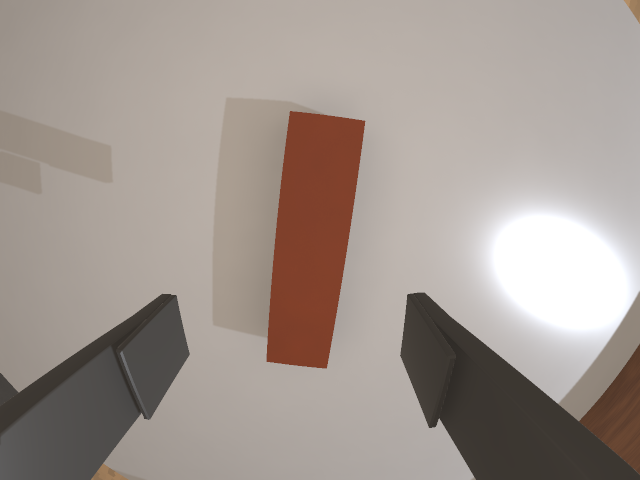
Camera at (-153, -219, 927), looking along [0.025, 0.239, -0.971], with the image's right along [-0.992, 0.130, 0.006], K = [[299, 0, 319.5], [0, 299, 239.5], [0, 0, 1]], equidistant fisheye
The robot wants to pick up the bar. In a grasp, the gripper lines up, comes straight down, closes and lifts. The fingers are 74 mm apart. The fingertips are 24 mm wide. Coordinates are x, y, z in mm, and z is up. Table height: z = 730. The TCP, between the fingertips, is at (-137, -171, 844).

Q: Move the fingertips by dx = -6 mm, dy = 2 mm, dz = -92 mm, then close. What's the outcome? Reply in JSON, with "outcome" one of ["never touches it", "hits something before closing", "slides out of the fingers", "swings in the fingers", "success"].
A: {"outcome": "success"}
